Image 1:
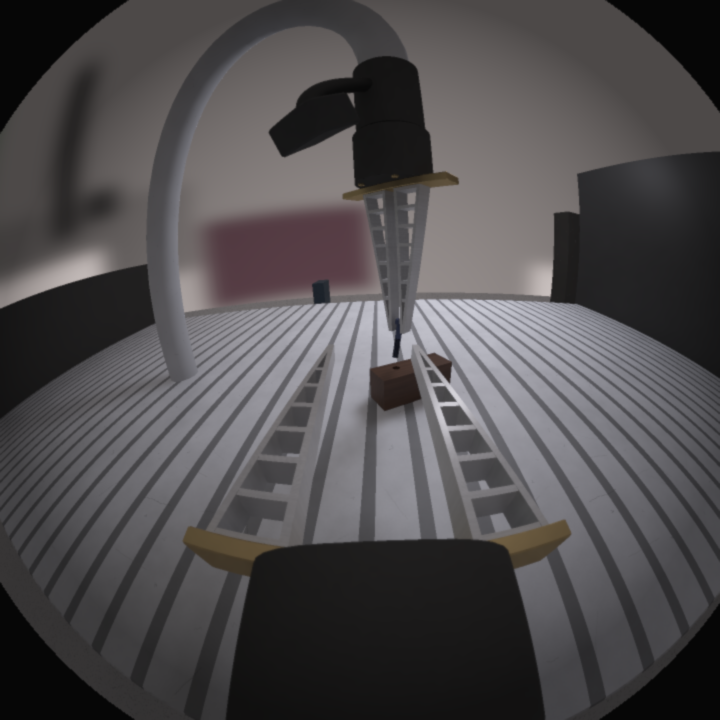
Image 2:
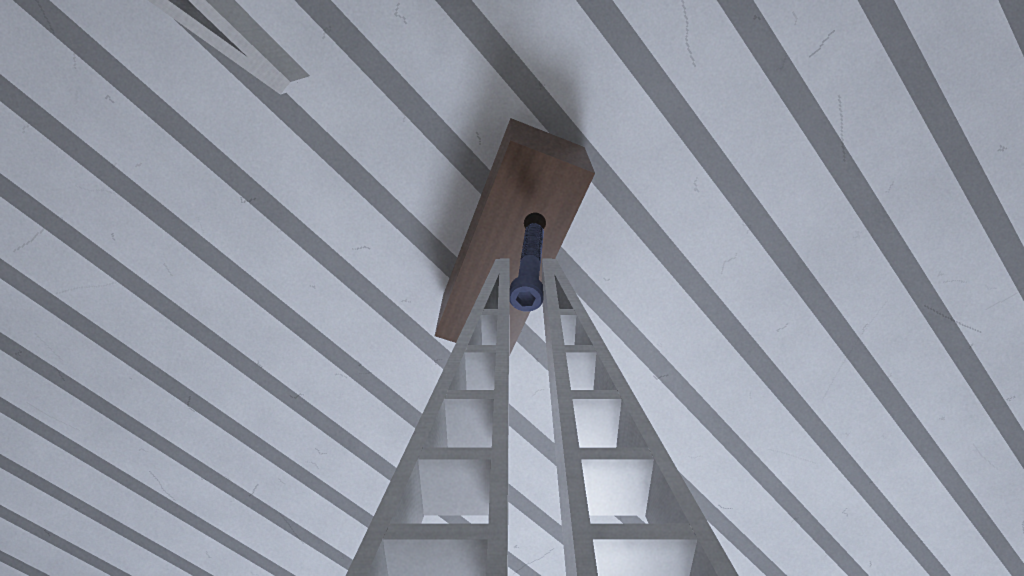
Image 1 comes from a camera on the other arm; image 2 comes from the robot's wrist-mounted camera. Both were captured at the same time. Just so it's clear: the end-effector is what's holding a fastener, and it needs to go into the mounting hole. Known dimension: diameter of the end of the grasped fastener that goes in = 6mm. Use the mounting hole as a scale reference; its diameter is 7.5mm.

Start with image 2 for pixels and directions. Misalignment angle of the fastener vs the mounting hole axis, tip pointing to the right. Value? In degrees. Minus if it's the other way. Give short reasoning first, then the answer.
Tip at [534, 231]
30 mm back along its center line: [527, 286]
If it were straight, that would be at [538, 275]
The difference has a component of 11.9 px to the left
At about 3.71 px/mm, that's 11.9 / 3.71 = 3.2 mm
Its rear end leans asin(3.2 / 30) = 6° that way, so its tip points to the right
=> 6
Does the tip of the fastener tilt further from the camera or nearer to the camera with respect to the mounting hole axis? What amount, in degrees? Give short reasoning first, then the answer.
Tip at [534, 231]
30 mm back along its center line: [527, 286]
If it were straight, that would be at [538, 275]
The difference has a component of 10.9 px further from the camera
At about 3.28 px/mm, that's 10.9 / 3.28 = 3.3 mm
Its rear end leans asin(3.3 / 30) = 6° that way, so its tip points nearer to the camera
=> 6 deg nearer
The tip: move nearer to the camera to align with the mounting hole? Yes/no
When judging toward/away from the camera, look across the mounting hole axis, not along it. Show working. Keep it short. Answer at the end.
Image 2: tip at [534, 231], mounting hole at [534, 223]
Image 1: tip at [395, 357], mounting hole at [396, 367]
Let g be the gap along the axis, d the offset away from image 2's camera, and s the offset to the right in image 2
s ≈ -0.4 mm
In image 2 it looks 2.5 mm out along the axis: 0.38 g + 0.93 d = 2.5
In image 1 it looks 9.9 mm out along the axis: 0.9 g + 0.36 d + 0.23 s = 9.9
Solving: g = 12.0 mm, d = -2.2 mm
=> No
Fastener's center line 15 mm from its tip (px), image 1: [397, 341]
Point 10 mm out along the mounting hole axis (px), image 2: [535, 235]
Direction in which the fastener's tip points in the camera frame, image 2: [0.10, -0.58, 0.81]
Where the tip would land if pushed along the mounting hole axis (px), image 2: [533, 217]
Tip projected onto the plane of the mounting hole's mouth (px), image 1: [395, 368]
